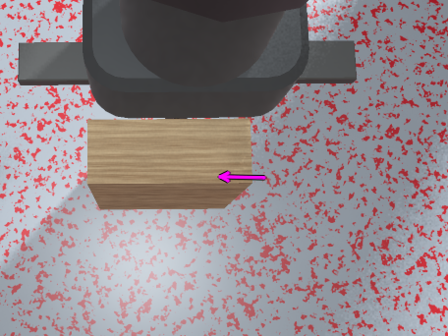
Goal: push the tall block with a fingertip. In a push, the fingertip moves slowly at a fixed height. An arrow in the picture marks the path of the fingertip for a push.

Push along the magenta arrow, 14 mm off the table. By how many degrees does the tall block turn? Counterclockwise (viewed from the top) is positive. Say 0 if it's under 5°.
0
